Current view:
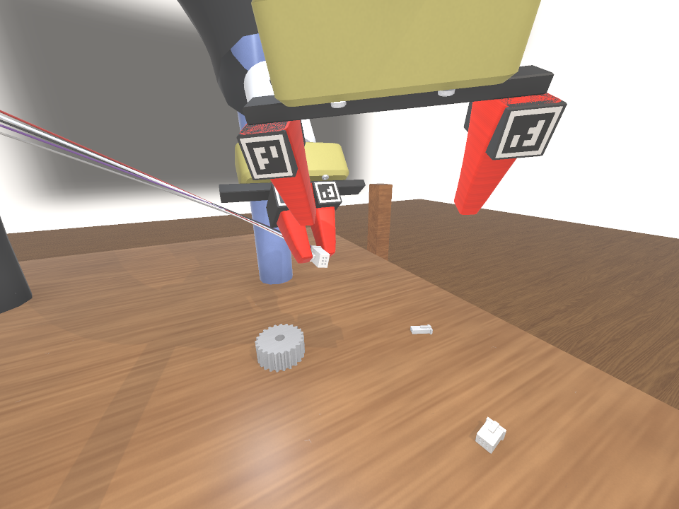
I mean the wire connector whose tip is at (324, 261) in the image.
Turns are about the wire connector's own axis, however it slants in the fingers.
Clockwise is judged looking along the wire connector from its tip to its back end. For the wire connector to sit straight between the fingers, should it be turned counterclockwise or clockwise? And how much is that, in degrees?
counterclockwise, 11.3°
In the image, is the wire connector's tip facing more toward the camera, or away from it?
toward
